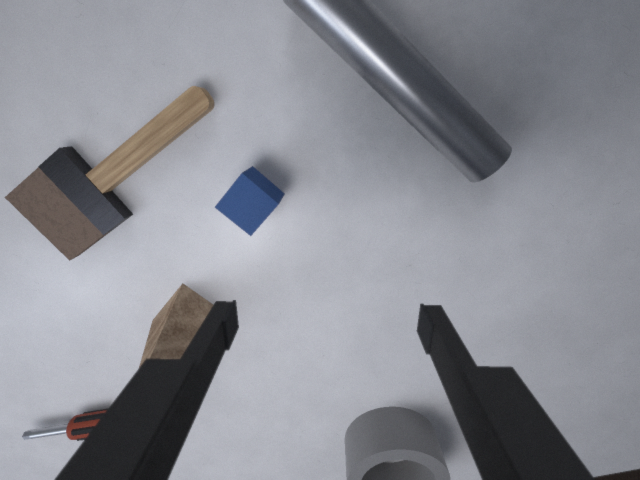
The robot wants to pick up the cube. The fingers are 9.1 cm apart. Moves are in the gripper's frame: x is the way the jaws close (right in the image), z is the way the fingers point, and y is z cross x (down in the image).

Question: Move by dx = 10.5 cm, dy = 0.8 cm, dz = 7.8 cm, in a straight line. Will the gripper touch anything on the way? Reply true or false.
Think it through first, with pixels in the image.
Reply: Path of the gripper's tip: (327, 315) to (471, 265)
Height above the table: 12.4 cm to 4.6 cm
Nothing is in the way.
Answer: false

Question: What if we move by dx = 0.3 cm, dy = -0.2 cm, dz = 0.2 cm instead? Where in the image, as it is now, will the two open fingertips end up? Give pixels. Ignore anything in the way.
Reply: (243, 309) and (423, 313)

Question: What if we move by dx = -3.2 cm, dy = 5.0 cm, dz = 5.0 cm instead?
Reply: (218, 331) and (346, 334)

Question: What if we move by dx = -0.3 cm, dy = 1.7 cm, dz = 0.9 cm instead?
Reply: (239, 330) and (405, 334)

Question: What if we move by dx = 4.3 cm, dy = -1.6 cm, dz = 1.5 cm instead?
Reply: (322, 274) and (496, 276)
